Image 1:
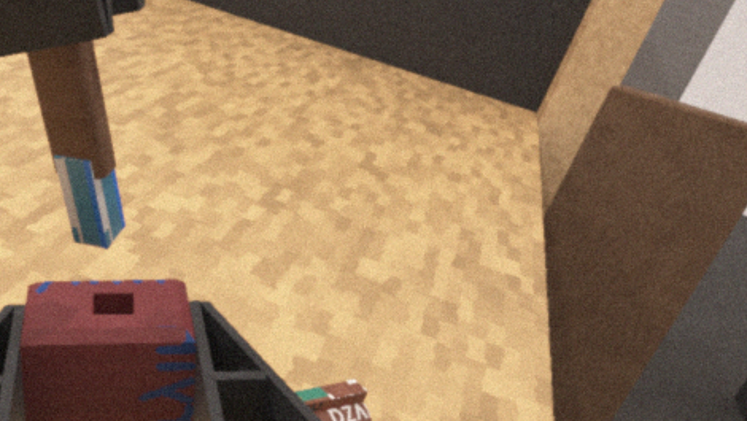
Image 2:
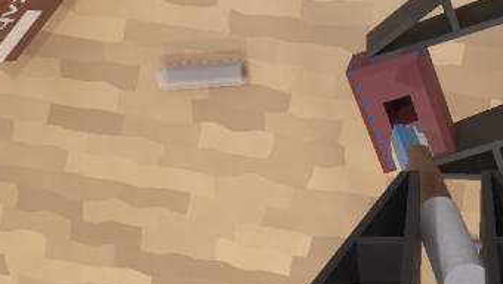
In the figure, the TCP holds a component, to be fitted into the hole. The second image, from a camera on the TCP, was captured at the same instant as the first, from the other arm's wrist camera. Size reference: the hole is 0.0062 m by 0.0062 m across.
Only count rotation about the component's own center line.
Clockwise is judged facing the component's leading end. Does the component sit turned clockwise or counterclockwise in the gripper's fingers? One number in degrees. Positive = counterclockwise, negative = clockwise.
13
